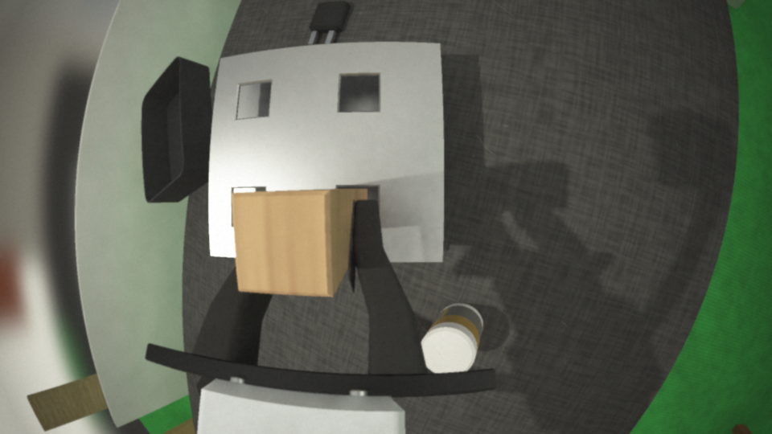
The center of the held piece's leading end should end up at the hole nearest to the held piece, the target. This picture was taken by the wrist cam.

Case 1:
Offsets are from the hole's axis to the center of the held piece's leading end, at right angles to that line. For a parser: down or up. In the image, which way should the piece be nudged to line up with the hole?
up
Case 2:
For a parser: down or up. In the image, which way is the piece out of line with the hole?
down
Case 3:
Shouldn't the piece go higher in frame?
Yes
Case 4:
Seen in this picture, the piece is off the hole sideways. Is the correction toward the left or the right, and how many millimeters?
Toward the right, 6 mm
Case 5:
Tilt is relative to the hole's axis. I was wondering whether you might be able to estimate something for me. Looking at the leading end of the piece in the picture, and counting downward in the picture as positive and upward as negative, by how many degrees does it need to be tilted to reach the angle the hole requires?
+2°
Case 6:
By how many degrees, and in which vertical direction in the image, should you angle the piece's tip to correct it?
2° down
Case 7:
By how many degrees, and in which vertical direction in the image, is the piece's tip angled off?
2° up
